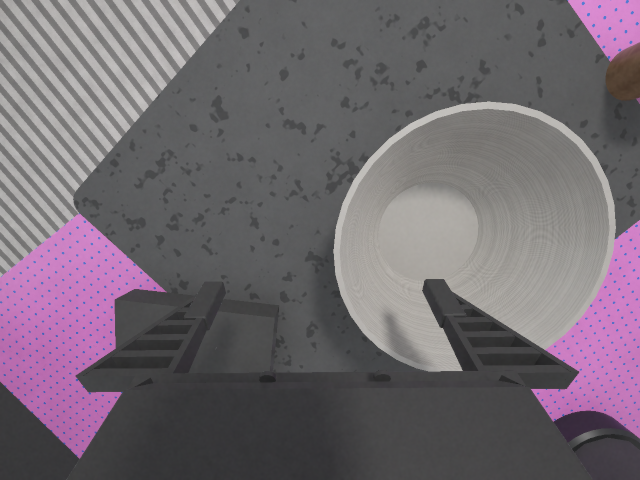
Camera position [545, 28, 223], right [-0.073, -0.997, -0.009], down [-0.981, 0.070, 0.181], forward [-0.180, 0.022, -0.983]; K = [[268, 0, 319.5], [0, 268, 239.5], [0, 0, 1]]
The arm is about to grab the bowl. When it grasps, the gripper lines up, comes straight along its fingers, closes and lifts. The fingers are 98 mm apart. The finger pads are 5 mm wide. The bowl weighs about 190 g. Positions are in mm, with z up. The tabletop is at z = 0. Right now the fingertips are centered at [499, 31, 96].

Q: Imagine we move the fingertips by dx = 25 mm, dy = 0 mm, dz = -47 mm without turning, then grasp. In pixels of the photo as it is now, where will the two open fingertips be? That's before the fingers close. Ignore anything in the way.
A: [246, 225] and [396, 223]

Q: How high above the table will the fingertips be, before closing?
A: 49 mm

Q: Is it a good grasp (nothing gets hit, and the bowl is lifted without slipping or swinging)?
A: No
